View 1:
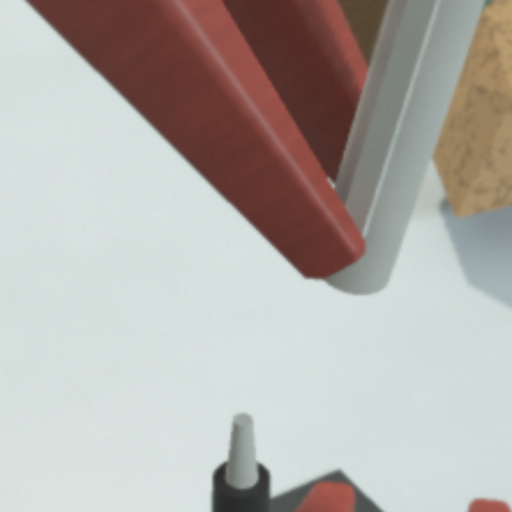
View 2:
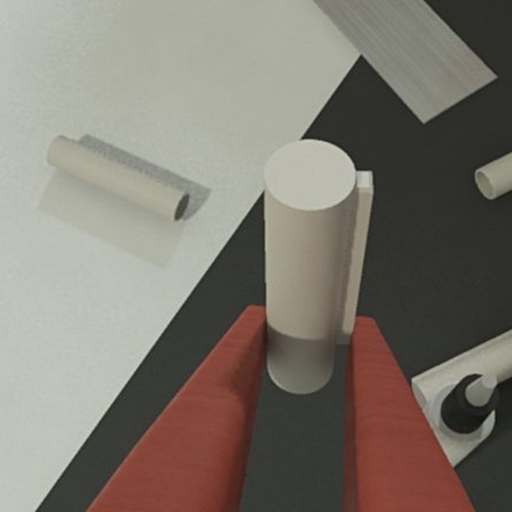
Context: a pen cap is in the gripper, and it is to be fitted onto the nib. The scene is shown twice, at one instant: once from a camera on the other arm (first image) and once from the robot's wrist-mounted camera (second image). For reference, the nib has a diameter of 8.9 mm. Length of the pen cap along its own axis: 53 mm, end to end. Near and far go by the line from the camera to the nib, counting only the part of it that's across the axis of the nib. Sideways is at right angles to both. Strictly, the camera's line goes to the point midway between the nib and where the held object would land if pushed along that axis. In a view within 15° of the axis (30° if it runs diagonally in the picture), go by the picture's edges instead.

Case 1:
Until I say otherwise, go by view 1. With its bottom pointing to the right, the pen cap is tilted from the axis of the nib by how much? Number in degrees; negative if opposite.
-11
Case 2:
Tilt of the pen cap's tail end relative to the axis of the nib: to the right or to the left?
Right
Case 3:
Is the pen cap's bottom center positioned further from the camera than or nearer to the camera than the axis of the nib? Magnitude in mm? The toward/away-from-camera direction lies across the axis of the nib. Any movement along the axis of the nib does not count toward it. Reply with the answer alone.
30.6 mm further
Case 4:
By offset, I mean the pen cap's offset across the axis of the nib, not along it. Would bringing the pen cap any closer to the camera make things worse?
No
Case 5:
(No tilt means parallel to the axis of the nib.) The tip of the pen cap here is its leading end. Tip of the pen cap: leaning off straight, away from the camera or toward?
Away
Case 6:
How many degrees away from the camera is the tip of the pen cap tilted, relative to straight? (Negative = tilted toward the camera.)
5°
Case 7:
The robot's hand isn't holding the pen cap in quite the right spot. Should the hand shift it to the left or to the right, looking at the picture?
It should shift it to the left.
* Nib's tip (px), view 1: (242, 419)
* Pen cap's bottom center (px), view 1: (351, 270)
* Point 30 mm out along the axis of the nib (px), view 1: (246, 227)
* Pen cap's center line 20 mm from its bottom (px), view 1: (385, 160)
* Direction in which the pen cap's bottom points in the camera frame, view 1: [-0.21, 0.72, 0.66]
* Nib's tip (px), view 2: (489, 380)
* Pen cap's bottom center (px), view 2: (300, 364)
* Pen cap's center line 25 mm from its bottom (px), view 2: (304, 289)
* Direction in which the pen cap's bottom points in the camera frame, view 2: [0.03, 0.59, 0.81]
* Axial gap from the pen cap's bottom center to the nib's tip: 3.8 mm
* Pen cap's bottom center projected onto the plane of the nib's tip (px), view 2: (300, 370)
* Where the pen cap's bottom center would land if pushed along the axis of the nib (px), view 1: (349, 291)
